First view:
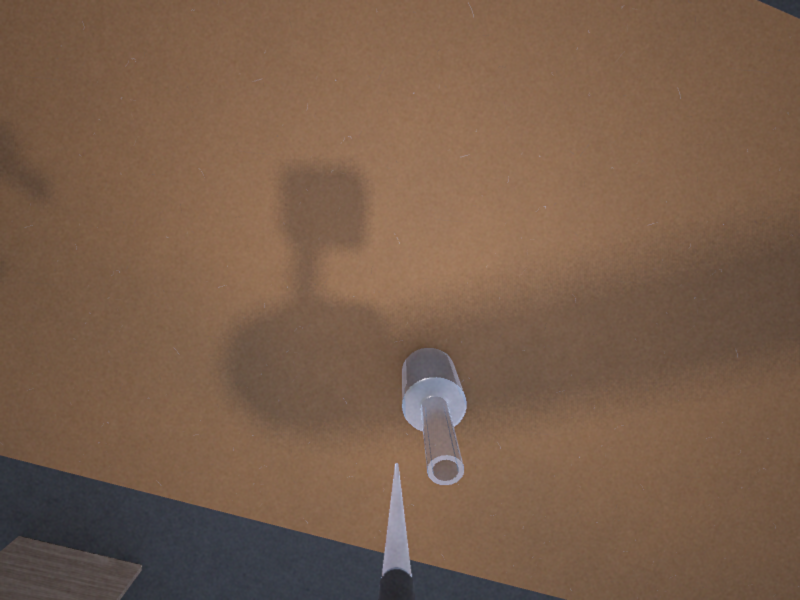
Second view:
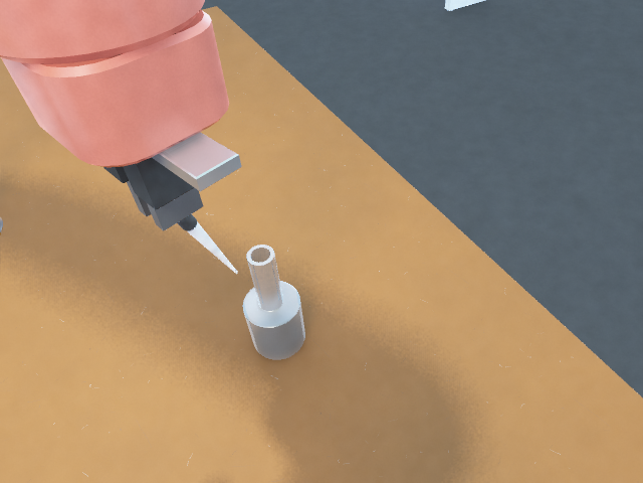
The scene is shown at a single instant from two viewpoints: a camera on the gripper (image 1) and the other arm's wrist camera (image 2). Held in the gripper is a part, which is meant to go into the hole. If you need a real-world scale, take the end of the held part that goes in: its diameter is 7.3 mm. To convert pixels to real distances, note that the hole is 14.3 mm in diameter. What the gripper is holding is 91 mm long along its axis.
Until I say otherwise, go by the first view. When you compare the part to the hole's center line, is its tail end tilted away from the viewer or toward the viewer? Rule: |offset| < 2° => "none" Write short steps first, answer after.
If it were straight, the part would be seen about 44° from end-on
It's seen about 26° from end-on
Its tail end leans 44 - 26 = 18° toward the viewer, so its tip points away from the viewer
Answer: toward
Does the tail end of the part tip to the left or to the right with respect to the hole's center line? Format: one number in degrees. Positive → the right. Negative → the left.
2
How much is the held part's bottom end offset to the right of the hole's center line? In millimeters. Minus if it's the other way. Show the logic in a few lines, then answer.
Tip at (396, 464), hole at (445, 470)
Gap along the axis ≈ 32.8 mm
Pushed straight in, it lands at (397, 415)
Its miss has a component of 42.6 px to the left
Scale that way ≈ 1.88 px/mm
Offset = 42.6 / 1.88 = 22.7 mm
Answer: -22.7
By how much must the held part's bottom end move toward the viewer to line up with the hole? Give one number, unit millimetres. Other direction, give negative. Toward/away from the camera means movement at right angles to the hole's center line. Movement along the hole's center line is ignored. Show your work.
The first view: tip at (396, 464), hole at (445, 470)
The second view: tip at (236, 272), hole at (260, 254)
Let g be the gap along the axis, d the offset away from the first view's camera, and s the offset to the right in the first view
s ≈ -22.6 mm
In the first view it looks -4.4 mm out along the axis: 0.71 g + 0.7 d + 0.06 s = -4.4
In the second view it looks -16.1 mm across the axis (right is positive): 0.8 d - 0.6 s = -16.1
Solving: g = 32.3 mm, d = -37.1 mm
Answer: -37.1
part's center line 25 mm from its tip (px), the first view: (396, 502)
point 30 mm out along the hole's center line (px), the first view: (454, 523)
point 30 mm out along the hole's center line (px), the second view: (253, 225)
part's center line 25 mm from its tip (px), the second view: (217, 253)
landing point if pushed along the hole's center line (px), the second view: (246, 304)
